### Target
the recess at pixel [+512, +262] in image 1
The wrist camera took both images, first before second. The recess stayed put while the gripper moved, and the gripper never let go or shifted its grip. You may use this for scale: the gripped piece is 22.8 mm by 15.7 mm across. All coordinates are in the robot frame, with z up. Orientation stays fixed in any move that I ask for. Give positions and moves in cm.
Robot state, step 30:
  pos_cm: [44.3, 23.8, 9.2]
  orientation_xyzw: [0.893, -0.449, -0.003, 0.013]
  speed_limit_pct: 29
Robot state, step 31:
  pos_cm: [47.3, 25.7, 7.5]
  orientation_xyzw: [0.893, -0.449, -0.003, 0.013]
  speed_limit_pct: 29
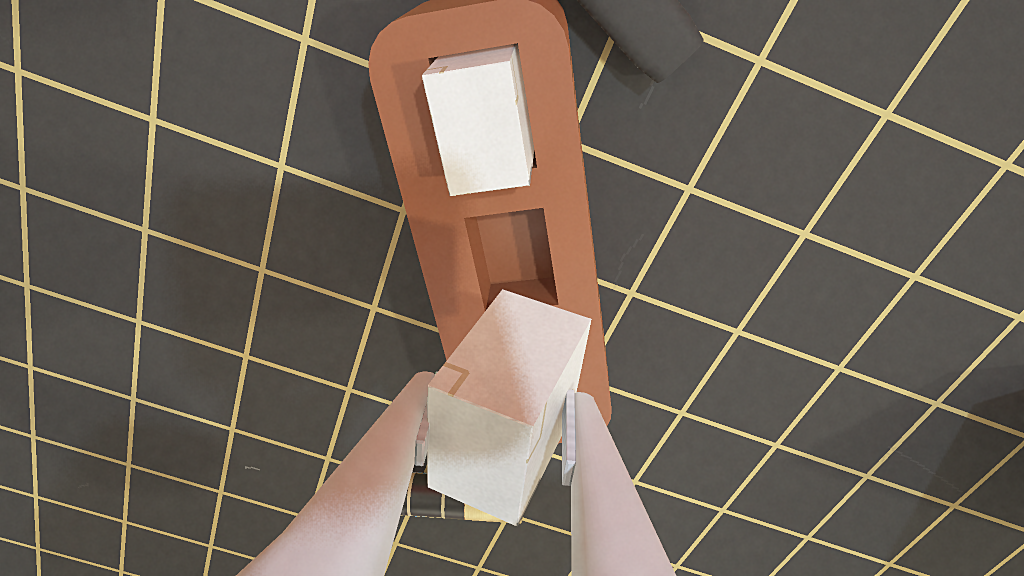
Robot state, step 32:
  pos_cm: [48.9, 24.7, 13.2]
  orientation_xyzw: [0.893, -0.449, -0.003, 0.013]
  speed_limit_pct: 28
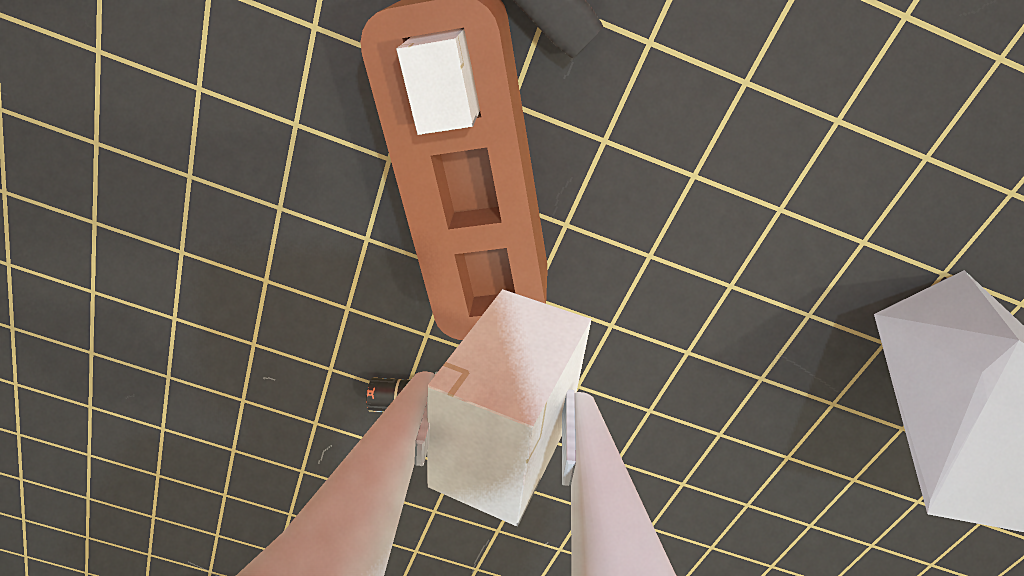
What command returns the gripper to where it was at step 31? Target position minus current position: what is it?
[-1.6, 1.0, -5.7]
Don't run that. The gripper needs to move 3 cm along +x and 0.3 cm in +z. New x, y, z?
[51.9, 24.7, 13.5]
